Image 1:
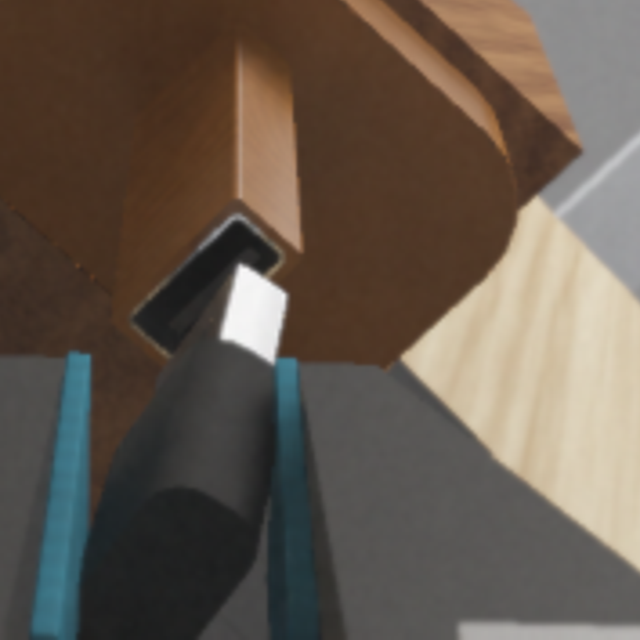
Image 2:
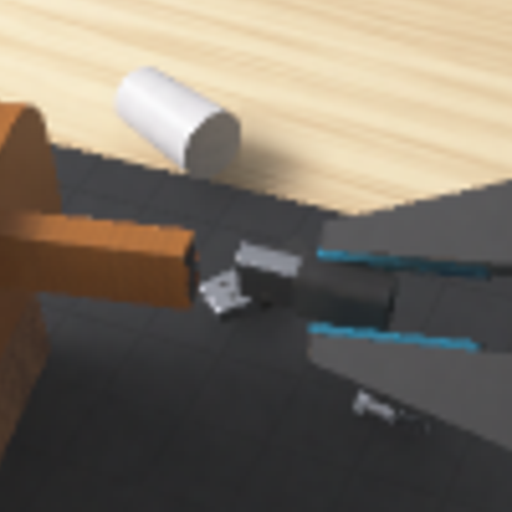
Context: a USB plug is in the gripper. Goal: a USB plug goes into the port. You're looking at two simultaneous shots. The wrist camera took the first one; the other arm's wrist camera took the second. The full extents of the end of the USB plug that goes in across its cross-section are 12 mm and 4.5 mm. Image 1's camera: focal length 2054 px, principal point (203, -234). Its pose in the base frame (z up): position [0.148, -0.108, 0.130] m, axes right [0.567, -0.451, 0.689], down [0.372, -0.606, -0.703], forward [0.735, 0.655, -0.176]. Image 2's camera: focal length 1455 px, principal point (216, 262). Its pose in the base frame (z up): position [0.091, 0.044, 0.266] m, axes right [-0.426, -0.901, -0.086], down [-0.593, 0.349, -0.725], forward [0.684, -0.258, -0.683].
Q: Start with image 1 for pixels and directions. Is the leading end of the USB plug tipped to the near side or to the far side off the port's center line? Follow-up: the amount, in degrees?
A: 2.1 degrees to the near side

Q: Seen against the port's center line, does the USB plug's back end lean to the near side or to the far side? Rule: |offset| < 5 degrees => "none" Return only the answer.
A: none

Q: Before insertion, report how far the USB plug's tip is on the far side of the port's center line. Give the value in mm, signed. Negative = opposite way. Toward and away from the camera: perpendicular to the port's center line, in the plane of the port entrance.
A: -1.1

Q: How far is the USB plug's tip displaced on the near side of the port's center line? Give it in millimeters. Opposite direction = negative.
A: 1.1

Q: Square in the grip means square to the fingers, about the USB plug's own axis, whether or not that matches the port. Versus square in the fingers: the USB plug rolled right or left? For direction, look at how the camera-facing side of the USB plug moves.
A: Right

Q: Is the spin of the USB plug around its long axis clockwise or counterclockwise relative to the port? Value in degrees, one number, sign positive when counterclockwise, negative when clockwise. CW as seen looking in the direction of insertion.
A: 11.6
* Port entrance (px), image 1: (206, 288)
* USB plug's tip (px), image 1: (222, 335)
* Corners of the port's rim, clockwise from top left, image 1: (129, 319), (237, 215), (283, 256), (175, 359)
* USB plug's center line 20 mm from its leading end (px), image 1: (182, 491)
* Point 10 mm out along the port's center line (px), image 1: (204, 350)
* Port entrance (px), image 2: (191, 270)
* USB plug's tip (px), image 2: (239, 269)
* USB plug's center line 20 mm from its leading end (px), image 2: (339, 294)
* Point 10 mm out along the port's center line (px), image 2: (241, 276)
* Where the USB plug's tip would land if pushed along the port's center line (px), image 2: (190, 263)
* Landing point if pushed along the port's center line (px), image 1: (223, 275)

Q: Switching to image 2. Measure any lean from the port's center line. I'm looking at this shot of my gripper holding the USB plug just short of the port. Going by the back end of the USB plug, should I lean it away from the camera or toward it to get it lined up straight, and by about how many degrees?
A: Toward the camera, 1.7°

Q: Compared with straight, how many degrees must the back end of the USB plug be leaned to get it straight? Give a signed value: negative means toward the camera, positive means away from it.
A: -1.7°
